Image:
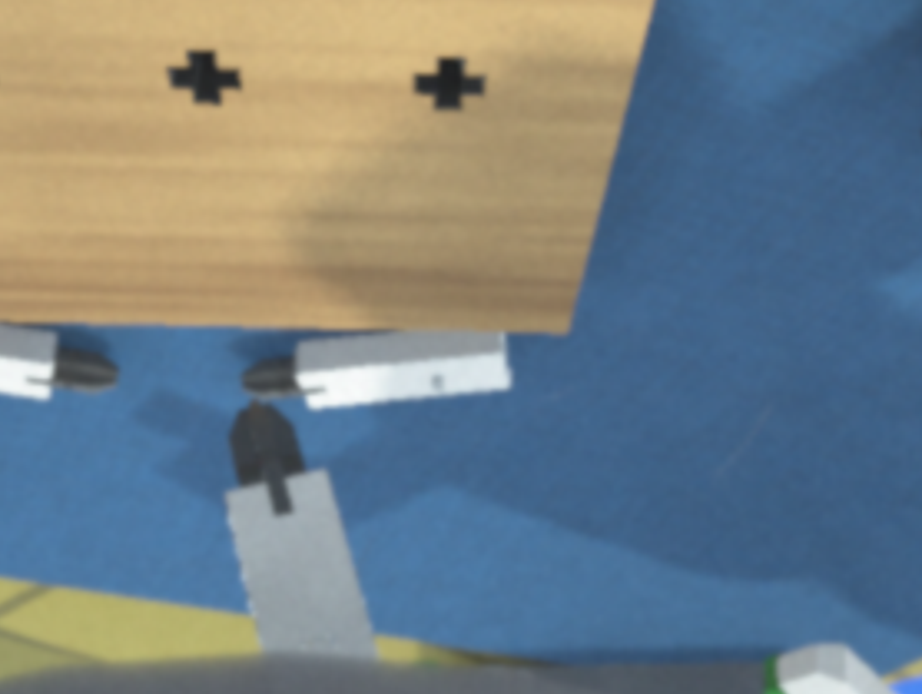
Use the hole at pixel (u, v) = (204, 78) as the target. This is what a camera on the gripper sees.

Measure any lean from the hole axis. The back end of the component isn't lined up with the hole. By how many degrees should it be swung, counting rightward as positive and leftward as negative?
-16°

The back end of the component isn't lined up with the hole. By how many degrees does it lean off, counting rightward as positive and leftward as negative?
+16°

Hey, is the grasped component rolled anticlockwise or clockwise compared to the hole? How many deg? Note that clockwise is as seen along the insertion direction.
0°

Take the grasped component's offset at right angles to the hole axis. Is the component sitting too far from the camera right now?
Yes

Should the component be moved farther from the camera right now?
No

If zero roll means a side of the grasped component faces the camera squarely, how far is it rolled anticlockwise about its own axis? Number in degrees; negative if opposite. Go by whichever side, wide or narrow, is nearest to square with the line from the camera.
-4

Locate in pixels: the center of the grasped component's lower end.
(254, 408)

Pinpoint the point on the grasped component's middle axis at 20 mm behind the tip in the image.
(313, 635)

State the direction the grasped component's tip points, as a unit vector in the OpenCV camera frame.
[-0.28, -0.82, 0.50]

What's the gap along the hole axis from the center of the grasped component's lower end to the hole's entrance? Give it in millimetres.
29 mm

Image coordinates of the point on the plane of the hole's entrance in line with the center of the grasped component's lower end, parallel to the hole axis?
(274, 143)

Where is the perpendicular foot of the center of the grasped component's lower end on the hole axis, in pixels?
(170, 352)
